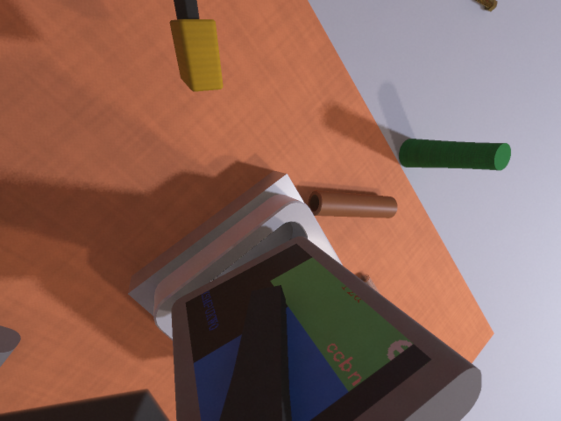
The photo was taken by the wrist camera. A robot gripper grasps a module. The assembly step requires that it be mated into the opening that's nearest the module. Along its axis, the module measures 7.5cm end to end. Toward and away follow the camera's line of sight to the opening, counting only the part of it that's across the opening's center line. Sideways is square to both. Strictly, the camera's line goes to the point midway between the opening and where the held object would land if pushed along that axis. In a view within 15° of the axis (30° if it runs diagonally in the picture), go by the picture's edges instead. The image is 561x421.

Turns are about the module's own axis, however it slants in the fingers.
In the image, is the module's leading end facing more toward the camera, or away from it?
away

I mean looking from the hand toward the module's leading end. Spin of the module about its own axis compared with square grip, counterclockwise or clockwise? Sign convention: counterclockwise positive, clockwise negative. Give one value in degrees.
4

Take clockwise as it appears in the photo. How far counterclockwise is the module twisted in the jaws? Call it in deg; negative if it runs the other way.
4

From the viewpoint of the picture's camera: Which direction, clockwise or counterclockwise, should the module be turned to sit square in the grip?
clockwise
